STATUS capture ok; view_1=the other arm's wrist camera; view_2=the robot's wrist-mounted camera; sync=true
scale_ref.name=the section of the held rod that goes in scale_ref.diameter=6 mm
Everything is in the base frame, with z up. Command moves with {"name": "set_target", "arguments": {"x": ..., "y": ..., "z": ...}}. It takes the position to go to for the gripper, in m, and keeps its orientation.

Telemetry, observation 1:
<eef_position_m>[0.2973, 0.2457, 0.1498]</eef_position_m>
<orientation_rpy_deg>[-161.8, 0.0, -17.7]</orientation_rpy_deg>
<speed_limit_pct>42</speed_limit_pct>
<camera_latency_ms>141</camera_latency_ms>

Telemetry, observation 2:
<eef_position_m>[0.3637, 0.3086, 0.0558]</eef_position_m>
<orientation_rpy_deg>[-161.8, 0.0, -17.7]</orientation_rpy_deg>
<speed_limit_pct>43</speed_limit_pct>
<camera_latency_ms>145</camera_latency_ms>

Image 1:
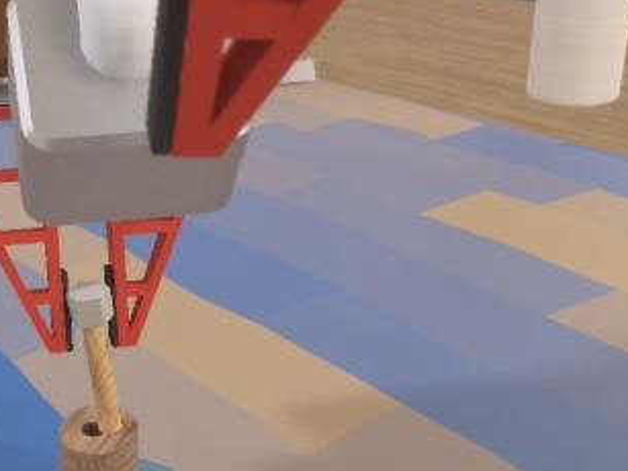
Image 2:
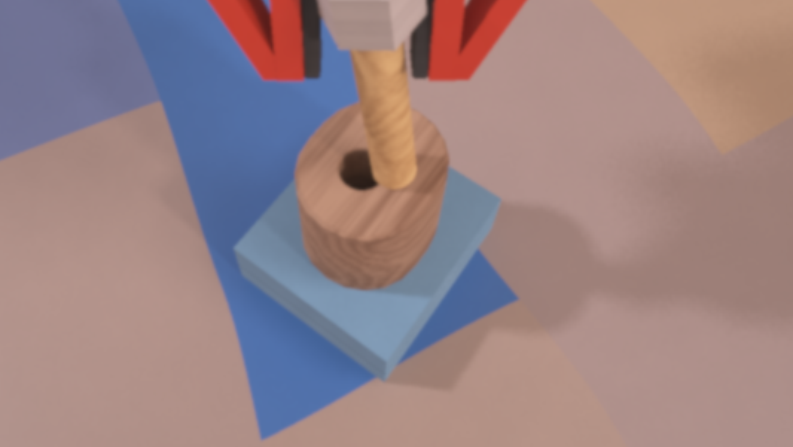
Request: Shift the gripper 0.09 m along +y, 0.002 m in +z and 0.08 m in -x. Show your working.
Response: Now at [0.3637, 0.3086, 0.0558]
Move by [-0.0800, 0.0900, 0.0020]
x: 0.3637 - 0.0800 = 0.2837
y: 0.3086 + 0.0900 = 0.3986
z: 0.0558 + 0.0020 = 0.0578
Final answer: {"name": "set_target", "arguments": {"x": 0.2837, "y": 0.3986, "z": 0.0578}}
